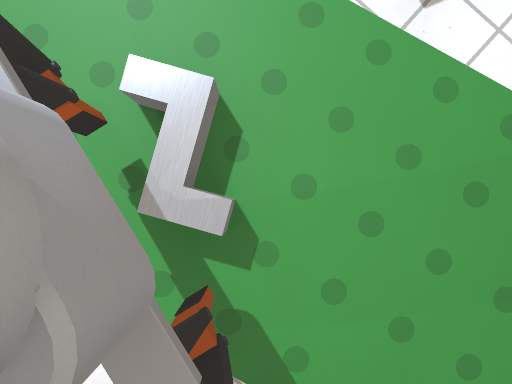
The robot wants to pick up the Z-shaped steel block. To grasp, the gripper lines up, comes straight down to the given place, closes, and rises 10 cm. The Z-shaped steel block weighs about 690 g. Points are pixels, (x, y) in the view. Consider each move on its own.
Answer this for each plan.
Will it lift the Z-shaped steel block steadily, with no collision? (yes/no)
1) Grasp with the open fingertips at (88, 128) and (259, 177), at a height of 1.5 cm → yes
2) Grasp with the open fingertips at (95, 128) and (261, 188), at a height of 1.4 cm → yes
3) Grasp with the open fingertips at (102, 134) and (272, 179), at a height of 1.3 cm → yes
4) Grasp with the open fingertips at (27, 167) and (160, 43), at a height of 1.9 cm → no
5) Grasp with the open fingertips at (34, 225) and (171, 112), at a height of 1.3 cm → no
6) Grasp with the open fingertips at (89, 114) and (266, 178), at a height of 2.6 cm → yes
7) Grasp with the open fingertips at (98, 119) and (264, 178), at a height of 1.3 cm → yes
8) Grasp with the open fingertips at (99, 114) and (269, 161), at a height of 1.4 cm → yes
